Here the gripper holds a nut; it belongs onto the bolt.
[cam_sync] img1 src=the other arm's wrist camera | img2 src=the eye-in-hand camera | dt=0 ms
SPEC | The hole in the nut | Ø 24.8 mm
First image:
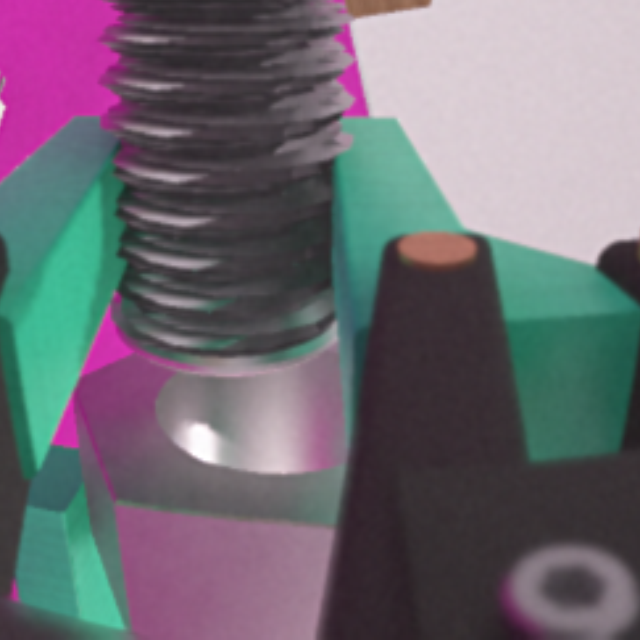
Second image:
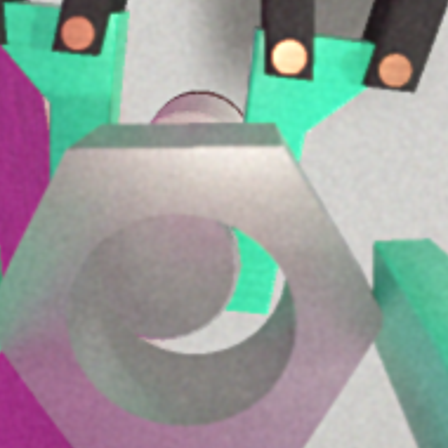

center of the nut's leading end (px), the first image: (280, 402)
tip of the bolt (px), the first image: (230, 323)
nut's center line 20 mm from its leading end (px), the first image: (282, 550)
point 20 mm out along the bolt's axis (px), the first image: (235, 482)
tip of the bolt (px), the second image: (157, 267)
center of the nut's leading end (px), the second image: (191, 268)
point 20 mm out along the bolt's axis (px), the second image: (141, 318)
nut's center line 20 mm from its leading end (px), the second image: (180, 324)
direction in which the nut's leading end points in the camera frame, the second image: [-0.05, -0.12, 0.99]
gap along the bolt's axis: 7 mm
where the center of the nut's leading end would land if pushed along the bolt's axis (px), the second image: (194, 251)
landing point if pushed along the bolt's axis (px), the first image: (279, 337)

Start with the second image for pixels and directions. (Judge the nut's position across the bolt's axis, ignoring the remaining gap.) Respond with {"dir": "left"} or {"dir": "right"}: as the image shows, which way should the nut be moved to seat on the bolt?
{"dir": "left"}

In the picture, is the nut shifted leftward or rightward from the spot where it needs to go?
It's shifted rightward.

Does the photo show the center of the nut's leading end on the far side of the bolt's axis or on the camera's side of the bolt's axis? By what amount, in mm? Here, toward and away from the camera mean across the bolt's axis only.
camera's side, 4 mm

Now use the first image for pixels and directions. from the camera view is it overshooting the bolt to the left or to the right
to the right

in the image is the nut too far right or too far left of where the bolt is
too far right
